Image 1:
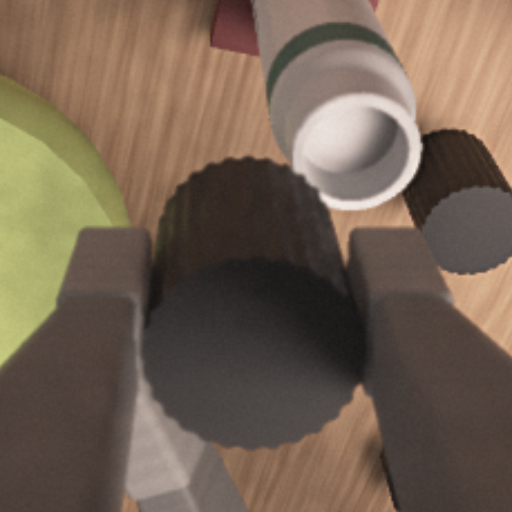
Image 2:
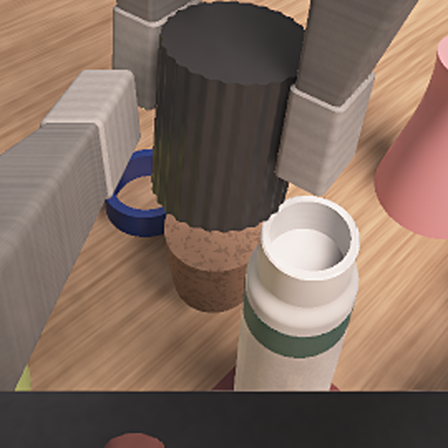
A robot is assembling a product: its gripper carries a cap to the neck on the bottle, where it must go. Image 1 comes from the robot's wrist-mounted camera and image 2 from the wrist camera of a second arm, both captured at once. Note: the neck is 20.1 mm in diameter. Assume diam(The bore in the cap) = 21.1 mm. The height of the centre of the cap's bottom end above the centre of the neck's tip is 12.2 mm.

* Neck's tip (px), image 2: [310, 234]
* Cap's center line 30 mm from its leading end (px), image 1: [253, 349]
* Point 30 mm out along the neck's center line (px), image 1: [391, 265]
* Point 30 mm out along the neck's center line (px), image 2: [331, 130]
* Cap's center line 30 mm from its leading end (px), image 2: [238, 48]

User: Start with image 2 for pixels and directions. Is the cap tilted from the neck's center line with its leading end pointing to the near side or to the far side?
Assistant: Near side

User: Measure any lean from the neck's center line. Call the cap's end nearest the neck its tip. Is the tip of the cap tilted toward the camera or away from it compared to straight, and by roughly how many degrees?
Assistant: Toward the camera, 7°
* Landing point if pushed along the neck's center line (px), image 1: [242, 196]
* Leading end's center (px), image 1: [245, 238]
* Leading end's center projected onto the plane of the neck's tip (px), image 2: [218, 220]
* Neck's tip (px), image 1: [355, 155]

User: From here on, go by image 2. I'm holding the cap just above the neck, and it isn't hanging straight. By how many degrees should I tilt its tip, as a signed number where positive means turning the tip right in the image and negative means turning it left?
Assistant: 3°

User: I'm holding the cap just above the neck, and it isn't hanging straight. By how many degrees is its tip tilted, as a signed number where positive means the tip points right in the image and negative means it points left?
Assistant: -3°
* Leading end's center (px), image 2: [220, 180]

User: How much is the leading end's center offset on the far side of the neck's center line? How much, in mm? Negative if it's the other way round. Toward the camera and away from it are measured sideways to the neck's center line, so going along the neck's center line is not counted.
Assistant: 1

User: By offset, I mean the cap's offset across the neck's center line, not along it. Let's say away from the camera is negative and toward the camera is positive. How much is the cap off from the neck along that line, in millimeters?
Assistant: -1 mm
